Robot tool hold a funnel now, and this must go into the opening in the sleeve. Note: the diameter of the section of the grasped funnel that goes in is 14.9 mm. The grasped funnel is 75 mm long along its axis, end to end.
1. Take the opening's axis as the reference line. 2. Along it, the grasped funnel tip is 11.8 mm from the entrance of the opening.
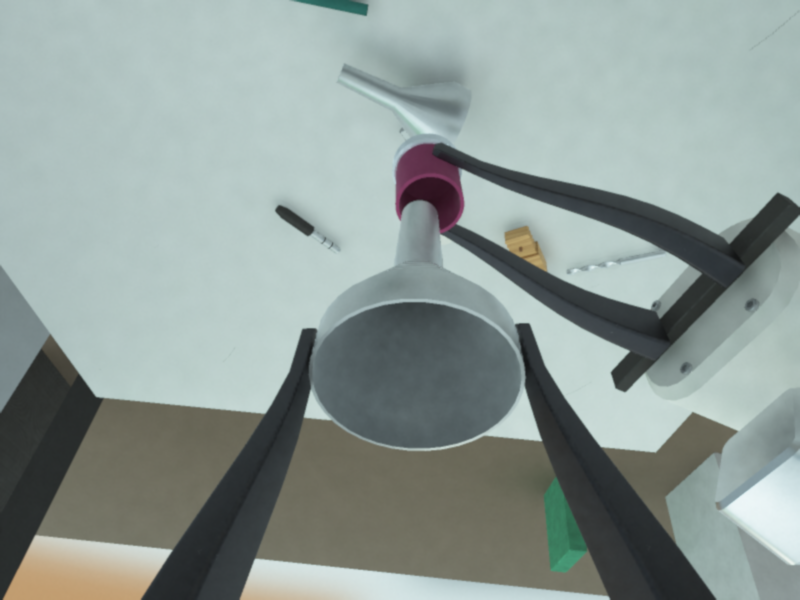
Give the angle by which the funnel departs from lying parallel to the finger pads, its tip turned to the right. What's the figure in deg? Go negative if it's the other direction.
2

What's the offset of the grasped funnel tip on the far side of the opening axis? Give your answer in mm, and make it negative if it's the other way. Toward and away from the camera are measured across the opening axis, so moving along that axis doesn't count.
-2.4

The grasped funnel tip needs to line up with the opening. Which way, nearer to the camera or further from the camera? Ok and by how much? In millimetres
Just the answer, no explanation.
further, 2.4 mm

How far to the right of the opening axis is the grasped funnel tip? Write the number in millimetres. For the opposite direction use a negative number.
-3.6

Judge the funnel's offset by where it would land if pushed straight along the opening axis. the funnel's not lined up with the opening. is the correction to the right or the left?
to the right
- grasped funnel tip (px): (419,216)
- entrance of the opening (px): (429,205)
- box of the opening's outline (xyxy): [398, 176, 460, 232]
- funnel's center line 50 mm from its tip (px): (417,312)
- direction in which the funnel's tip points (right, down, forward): [0.05, -0.60, 0.80]
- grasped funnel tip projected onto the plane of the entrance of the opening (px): (418,200)
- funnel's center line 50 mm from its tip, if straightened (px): (424,312)
